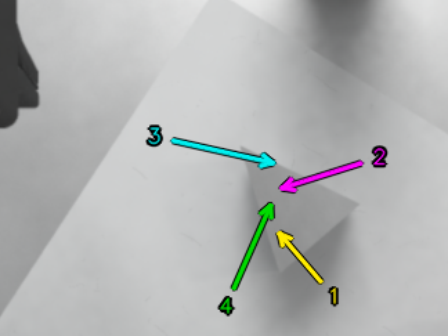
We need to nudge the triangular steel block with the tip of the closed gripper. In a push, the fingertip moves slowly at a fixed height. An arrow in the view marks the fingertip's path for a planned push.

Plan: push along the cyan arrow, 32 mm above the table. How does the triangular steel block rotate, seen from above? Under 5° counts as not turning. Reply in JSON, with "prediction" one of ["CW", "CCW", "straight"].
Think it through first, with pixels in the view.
The push goes from (173, 140) to (272, 162).
In the view, it goes mostly right.
The center of mass is at (293, 210).
The push's line passes above the center of mass.
Pushing right, above the center of mass, turns it clockwise.
Answer: {"prediction": "CW"}
